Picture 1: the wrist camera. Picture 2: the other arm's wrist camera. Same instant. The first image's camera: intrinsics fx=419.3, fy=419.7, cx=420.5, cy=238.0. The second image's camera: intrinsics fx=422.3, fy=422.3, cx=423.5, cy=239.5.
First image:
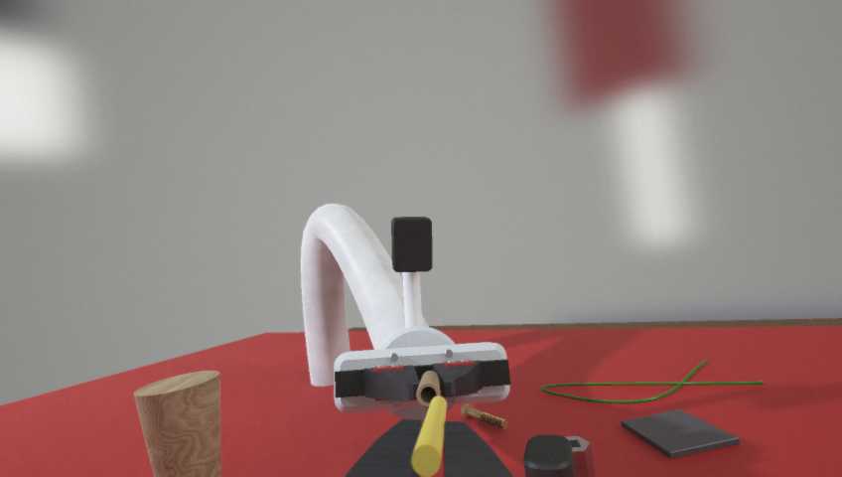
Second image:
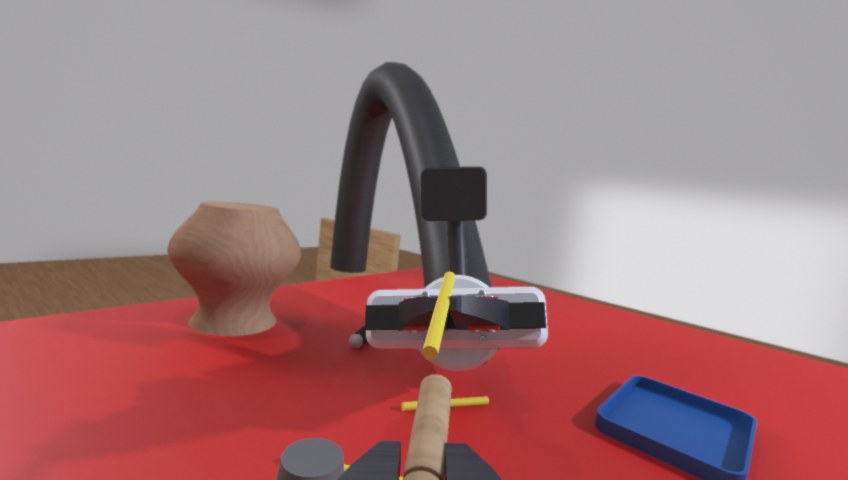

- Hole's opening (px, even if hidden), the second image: (436, 386)

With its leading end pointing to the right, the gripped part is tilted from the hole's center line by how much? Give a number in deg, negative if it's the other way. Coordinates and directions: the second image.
-2

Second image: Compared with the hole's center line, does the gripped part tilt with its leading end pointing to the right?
No
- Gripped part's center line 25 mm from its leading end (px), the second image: (438, 319)
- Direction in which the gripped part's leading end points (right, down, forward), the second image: [-0.16, 0.31, -0.94]
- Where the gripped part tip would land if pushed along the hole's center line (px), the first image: (438, 396)
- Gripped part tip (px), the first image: (438, 404)

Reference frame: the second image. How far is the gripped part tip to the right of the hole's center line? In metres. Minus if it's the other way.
-0.0039

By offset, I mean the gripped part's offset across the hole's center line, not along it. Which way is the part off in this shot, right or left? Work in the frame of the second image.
It's off to the left.
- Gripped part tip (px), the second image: (430, 352)
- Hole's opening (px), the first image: (428, 394)

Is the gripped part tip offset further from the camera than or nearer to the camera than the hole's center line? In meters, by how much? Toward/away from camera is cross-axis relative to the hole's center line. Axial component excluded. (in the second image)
0.0014 m further
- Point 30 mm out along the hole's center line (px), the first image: (426, 407)
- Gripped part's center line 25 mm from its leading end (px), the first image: (435, 417)
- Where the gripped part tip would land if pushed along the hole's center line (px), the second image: (423, 388)
